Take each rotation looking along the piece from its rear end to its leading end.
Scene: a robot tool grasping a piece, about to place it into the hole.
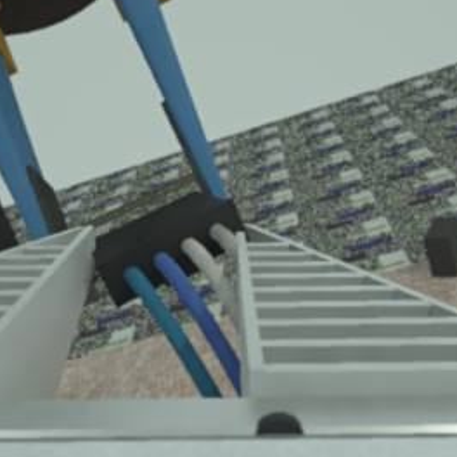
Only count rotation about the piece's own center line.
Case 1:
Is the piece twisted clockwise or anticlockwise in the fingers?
Anticlockwise
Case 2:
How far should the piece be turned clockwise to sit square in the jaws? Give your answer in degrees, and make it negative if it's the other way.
23
